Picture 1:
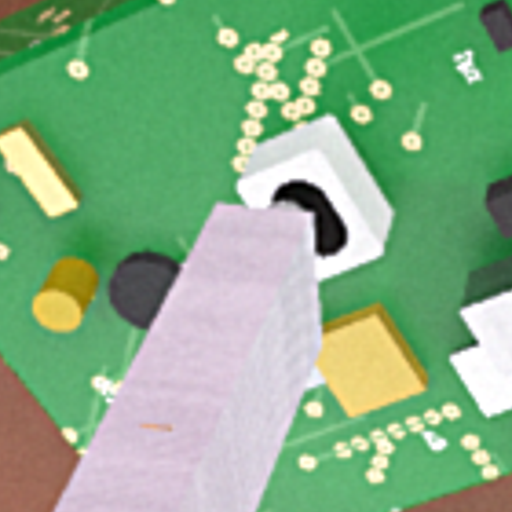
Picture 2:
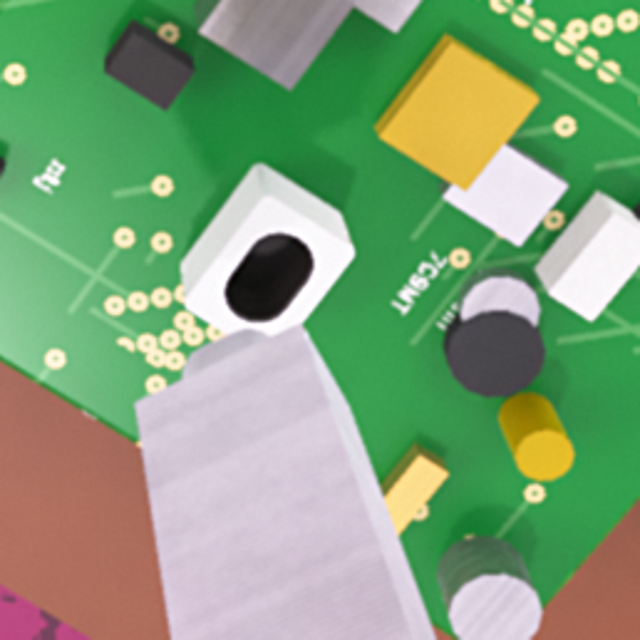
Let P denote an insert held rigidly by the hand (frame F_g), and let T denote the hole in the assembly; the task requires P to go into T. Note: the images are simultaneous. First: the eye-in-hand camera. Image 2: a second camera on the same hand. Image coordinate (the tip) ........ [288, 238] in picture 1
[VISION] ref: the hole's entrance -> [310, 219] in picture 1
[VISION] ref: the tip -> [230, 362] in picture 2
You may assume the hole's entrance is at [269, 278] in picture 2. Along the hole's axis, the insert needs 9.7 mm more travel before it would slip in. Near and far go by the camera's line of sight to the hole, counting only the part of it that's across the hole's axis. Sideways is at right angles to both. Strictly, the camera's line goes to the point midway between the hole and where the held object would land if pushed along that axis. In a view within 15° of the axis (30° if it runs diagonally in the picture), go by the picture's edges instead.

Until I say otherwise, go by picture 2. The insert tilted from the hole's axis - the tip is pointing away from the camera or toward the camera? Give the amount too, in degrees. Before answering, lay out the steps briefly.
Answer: If it were straight, the insert would be seen about 30° from end-on
It's seen about 32° from end-on
Its rear end leans 32 - 30 = 2° away from the camera, so its tip points toward the camera
So: toward, 2°
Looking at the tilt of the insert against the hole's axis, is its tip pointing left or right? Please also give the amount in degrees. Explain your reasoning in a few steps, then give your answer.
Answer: Tip at [230, 362]
20 mm back along its center line: [278, 543]
If it were straight, that would be at [259, 534]
The difference has a component of 17.5 px right
At about 16.85 px/mm, that's 17.5 / 16.85 = 1.0 mm
Its rear end leans asin(1.0 / 20) = 3° that way, so its tip points left
So: left, 3°
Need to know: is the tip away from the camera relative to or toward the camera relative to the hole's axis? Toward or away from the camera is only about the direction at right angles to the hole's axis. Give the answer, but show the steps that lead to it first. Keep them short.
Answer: Picture 2: tip at [230, 362], hole at [269, 278]
Picture 1: tip at [288, 238], hole at [310, 219]
Let g be the gap along the axis, d the offset away from picture 2's camera, and s the offset to the right in picture 2
s ≈ -4.0 mm
In picture 2 it looks 5.2 mm out along the axis: 0.46 g + 0.89 d + 0.03 s = 5.2
In picture 1 it looks 2.1 mm out along the axis: 0.55 g + 0.05 d + 0.83 s = 2.1
Solving: g = 9.8 mm, d = 0.9 mm
So: away
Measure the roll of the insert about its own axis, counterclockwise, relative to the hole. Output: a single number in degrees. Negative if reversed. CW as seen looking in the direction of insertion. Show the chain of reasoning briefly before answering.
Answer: Across its tip, its midline runs from [186, 384] to [275, 340]
Matched to the hole, that would run from [202, 399] to [259, 324]
So it's rolled about 28° clockwise
So: -28
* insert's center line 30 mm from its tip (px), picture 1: [176, 480]
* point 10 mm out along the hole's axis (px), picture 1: [286, 282]
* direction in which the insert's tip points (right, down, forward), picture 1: [0.12, -0.63, 0.77]
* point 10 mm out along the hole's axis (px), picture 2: [284, 344]
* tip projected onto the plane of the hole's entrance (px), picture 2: [219, 297]
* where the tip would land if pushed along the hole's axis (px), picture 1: [311, 178]
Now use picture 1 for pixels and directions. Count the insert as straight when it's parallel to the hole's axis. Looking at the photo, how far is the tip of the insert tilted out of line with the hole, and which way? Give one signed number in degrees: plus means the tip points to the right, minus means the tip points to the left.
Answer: 2°
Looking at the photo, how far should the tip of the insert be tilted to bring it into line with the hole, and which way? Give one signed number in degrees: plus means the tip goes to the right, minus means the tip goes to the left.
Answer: -2°
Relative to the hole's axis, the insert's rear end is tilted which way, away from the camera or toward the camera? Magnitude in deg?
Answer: away, 3°
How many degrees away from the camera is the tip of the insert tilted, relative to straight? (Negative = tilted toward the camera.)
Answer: -3°
